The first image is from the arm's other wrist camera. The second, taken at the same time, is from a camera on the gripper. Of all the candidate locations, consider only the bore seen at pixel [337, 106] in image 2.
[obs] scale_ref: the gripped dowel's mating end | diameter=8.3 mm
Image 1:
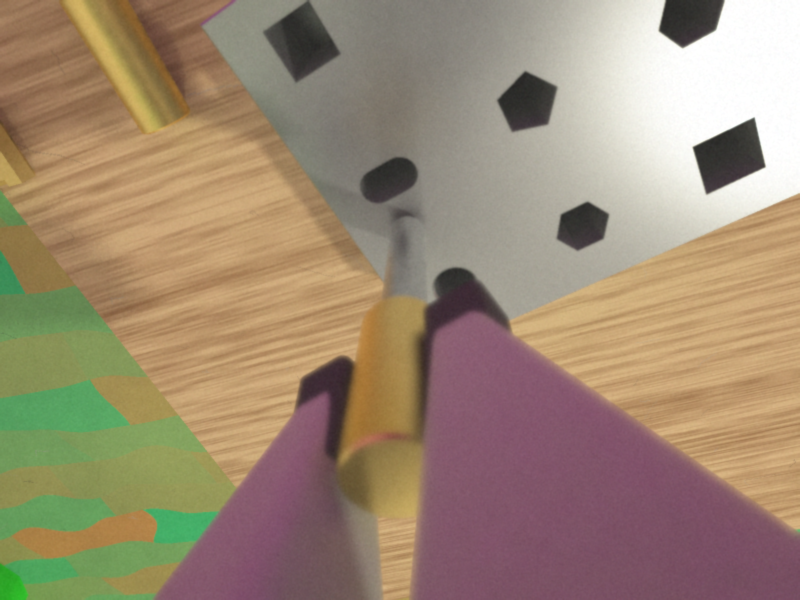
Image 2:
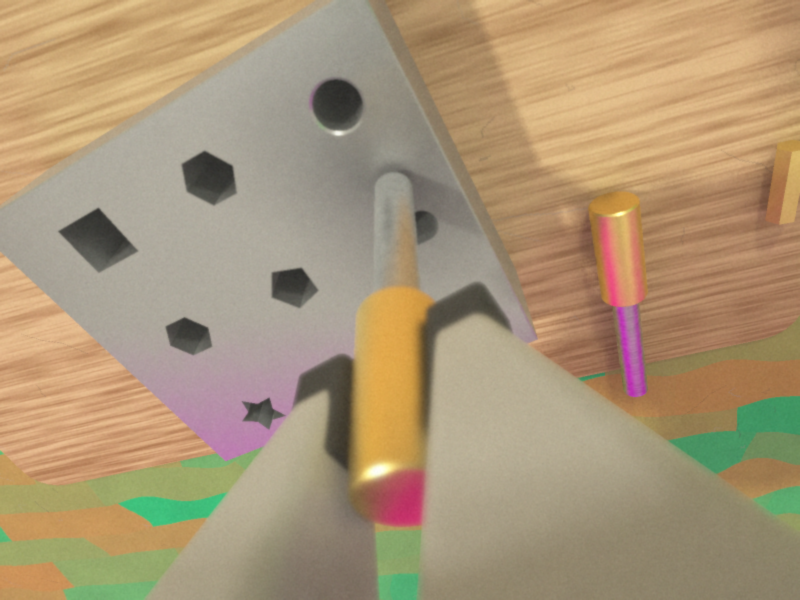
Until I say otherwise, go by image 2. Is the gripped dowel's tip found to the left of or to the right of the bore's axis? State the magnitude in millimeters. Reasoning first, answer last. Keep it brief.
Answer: Tip at (393, 189), bore at (337, 106)
Gap along the axis ≈ 2.8 mm
Pushed straight in, it lands at (393, 184)
Its miss has a component of 66.3 px right
Scale that way ≈ 4.61 px/mm
Offset = 66.3 / 4.61 = 14.4 mm
=> 14.4 mm right
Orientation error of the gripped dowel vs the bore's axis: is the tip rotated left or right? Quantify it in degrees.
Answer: 3° left
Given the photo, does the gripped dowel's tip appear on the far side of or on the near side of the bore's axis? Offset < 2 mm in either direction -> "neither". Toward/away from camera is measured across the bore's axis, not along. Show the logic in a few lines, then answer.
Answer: Image 2: tip at (393, 189), bore at (337, 106)
Image 1: tip at (407, 233), bore at (455, 286)
Let g be the gap along the axis, d the offset away from image 2's camera, and s the offset to the right in image 2
s ≈ 14.4 mm
In image 2 it looks 12.2 mm out along the axis: 0.29 g + 0.94 d - 0.19 s = 12.2
In image 1 it looks -14.0 mm out along the axis: 0.55 g - 0.79 d - 0.25 s = -14.0
Solving: g = 2.7 mm, d = 15.1 mm
=> Far side
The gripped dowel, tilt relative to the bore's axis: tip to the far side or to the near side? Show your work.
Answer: If it were straight, the gripped dowel would be seen about 24° from end-on
It's seen about 29° from end-on
Its back end leans 29 - 24 = 5° to the far side, so its tip points to the near side
=> Near side
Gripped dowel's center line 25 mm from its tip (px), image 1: (405, 282)
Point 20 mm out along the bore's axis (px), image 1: (462, 335)
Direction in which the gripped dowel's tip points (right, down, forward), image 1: [0.03, -0.50, 0.87]
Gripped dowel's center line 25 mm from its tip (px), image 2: (396, 254)
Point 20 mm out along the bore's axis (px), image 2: (327, 138)
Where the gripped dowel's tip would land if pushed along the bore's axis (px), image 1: (407, 227)
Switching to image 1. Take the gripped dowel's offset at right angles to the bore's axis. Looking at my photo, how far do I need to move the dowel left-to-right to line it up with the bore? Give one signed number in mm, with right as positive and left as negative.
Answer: +10.4 mm
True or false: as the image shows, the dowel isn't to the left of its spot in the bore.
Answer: False
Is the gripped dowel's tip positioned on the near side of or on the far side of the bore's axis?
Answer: Near side
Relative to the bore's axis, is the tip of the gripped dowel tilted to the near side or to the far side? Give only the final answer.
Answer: Far side
